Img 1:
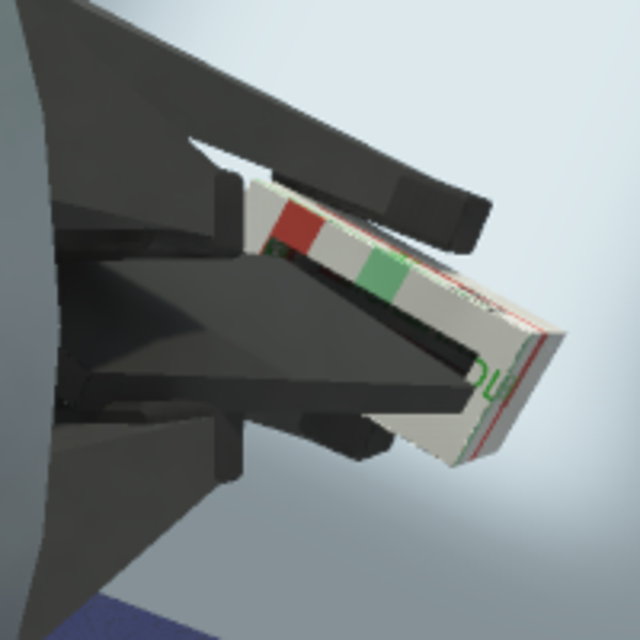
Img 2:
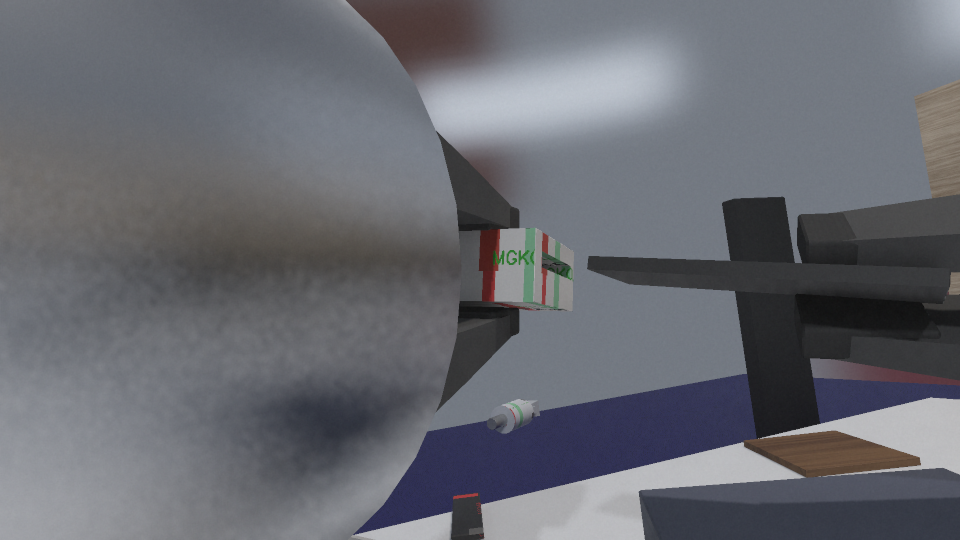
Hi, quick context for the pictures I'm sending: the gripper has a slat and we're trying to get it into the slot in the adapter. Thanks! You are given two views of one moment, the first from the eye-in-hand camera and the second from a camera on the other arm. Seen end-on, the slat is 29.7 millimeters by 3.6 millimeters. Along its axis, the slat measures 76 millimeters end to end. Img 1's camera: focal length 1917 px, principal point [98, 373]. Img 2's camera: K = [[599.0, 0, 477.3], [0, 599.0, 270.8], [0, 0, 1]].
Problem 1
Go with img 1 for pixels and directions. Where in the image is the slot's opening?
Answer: [365, 308]

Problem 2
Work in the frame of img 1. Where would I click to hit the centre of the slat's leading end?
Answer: [369, 333]

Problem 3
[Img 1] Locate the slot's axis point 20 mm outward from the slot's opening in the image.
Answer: [323, 306]

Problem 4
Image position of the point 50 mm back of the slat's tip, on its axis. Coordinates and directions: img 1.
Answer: [131, 313]

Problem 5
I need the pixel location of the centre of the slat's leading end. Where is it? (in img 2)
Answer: [609, 271]

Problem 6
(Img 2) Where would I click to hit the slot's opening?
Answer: [557, 266]

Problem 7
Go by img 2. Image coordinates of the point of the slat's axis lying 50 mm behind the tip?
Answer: [808, 281]

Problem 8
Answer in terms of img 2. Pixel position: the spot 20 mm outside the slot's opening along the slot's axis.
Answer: [628, 266]

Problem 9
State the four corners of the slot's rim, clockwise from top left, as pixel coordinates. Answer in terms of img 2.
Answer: [542, 251], [570, 265], [570, 279], [541, 267]

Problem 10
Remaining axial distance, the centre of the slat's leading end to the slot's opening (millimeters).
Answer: 14.1 mm

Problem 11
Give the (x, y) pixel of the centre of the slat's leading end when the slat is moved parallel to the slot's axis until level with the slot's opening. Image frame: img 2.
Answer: [561, 271]

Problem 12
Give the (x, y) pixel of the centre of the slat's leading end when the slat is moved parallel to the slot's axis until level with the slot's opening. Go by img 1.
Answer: [396, 333]

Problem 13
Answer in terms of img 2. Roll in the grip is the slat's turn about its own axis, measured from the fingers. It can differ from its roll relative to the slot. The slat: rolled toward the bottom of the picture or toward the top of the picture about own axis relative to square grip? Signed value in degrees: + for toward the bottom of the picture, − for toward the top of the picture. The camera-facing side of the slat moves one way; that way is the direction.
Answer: -31

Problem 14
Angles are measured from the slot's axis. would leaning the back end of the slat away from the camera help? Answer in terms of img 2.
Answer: yes

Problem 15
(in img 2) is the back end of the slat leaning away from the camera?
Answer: no

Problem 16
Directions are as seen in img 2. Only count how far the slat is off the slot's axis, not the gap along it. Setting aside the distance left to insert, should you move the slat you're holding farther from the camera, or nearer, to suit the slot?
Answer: Nearer

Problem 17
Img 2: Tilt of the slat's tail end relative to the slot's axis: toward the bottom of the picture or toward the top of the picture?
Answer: down

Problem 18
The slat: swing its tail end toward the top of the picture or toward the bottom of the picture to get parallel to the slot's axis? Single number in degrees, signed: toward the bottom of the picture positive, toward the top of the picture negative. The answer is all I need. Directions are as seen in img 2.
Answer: -3
